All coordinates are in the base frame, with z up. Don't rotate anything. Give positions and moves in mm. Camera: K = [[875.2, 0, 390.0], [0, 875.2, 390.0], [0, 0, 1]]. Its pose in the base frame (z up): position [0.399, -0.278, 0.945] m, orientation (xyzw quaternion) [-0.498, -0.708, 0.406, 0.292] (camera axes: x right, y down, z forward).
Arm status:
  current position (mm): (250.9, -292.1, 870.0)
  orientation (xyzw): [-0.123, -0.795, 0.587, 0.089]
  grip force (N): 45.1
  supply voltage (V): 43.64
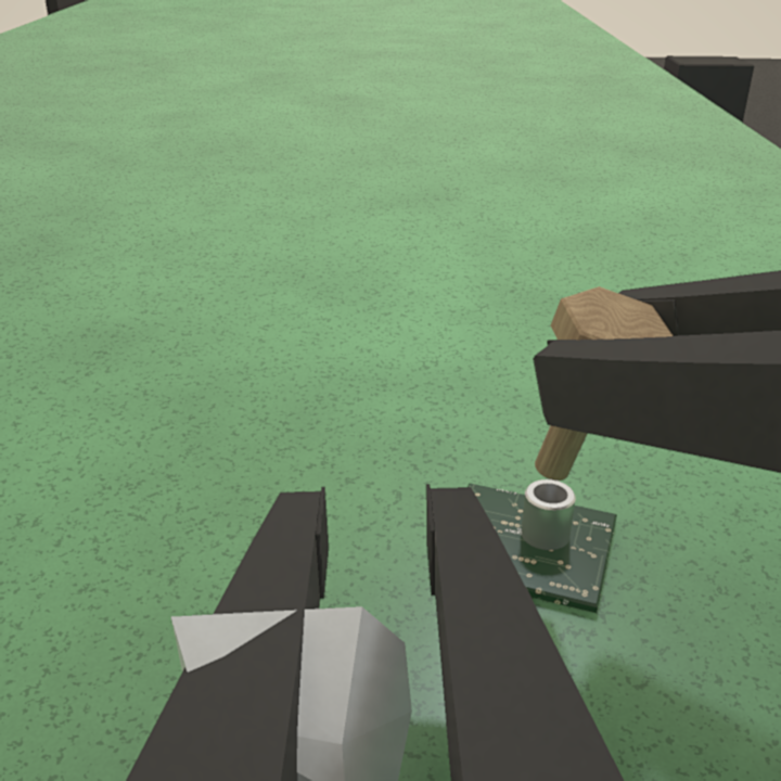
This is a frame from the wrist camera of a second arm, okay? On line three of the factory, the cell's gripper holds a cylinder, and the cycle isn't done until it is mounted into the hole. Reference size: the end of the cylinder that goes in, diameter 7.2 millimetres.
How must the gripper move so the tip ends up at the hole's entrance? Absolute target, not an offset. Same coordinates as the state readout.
(244.2, -292.5, 859.0)
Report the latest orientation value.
[-0.123, -0.795, 0.587, 0.089]
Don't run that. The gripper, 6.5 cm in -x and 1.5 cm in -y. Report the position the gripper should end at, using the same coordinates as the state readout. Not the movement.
(185.9, -307.1, 870.0)
